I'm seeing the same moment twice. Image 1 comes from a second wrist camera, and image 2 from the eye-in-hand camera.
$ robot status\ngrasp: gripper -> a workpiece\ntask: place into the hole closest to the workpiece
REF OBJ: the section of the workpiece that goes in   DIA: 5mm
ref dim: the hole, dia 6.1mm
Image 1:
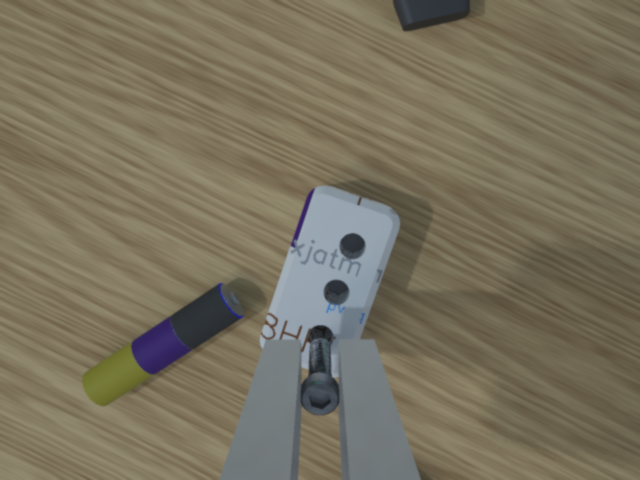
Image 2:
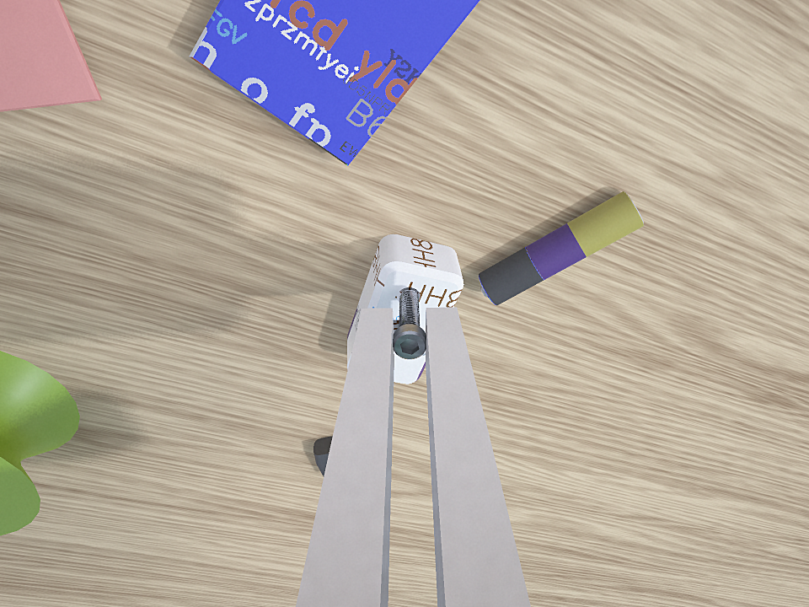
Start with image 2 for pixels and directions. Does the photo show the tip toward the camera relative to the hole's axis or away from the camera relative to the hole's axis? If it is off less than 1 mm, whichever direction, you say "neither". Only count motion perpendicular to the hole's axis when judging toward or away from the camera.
Toward
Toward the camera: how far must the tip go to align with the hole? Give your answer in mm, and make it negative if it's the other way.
-1.7
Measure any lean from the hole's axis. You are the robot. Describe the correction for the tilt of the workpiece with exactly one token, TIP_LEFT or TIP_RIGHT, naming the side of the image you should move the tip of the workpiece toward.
TIP_LEFT
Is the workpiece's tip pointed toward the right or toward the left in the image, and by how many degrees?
Toward the right, 3°
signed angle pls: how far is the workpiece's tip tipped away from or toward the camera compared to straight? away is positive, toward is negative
+10°
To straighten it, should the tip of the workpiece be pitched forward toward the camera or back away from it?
The tip should be pitched forward toward the camera.
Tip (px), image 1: (320, 347)
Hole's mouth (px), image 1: (320, 337)
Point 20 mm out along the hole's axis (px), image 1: (313, 365)
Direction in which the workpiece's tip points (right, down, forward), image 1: [0.00, -0.27, 0.96]
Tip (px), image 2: (409, 297)
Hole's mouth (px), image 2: (408, 296)
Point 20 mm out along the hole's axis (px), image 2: (415, 350)
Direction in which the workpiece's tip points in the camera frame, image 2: [0.00, -0.51, 0.86]
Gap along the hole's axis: 2.5 mm
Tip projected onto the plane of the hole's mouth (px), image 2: (408, 291)
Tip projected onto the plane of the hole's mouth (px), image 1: (320, 344)
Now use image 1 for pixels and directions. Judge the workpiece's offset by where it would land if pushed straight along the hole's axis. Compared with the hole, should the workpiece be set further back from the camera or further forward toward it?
Further forward
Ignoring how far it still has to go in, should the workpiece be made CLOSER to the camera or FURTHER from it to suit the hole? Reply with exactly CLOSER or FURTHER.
CLOSER
